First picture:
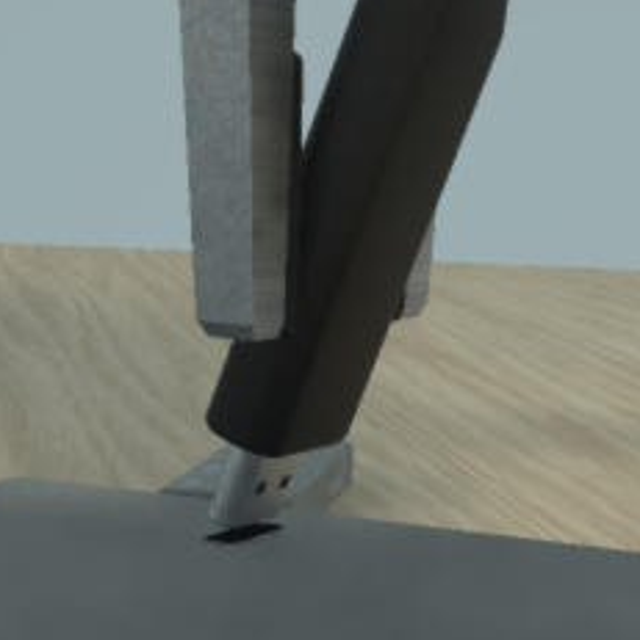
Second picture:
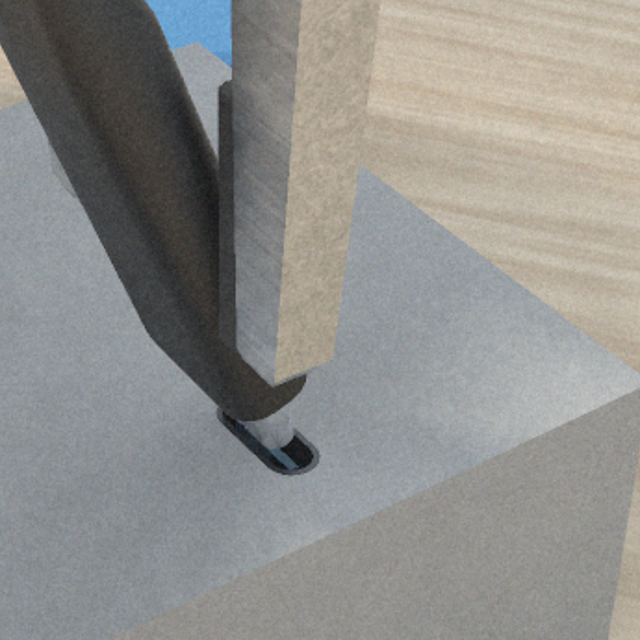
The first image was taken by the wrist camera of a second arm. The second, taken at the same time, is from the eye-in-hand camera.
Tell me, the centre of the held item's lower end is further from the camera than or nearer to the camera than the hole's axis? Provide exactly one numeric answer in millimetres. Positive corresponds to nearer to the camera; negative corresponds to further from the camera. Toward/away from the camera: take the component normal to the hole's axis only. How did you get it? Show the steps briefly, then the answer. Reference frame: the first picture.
The first picture: tip at (243, 516), hole at (244, 533)
The second picture: tip at (255, 413), hole at (267, 434)
Let g be the gap along the axis, d the offset away from the first picture's camera, and s the offset to the right in the first picture
s ≈ -0.1 mm
In the first picture it looks 1.2 mm out along the axis: 0.98 g + 0.19 d = 1.2
In the second picture it looks -0.9 mm across the axis (right is positive): 0.89 d - 0.46 s = -0.9
Solving: g = 1.4 mm, d = -1.1 mm
So: 1.1
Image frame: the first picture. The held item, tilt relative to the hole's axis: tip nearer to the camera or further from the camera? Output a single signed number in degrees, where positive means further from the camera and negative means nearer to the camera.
10
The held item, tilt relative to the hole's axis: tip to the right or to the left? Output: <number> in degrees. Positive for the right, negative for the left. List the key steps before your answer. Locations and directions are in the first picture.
Tip at (243, 516)
30 mm back along its center line: (386, 138)
If it were straight, that would be at (251, 102)
The difference has a component of 134.5 px to the right
At about 14.36 px/mm, that's 134.5 / 14.36 = 9.4 mm
Its top leans asin(9.4 / 30) = 18° that way, so its tip points to the left
So: -18
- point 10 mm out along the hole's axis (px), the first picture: (247, 400)
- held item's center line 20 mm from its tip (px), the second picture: (167, 227)
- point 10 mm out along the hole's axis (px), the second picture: (268, 322)
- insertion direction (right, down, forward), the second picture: [0.02, 0.75, 0.66]
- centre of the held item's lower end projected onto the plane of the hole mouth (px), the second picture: (255, 429)
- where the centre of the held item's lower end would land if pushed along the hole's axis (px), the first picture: (243, 535)
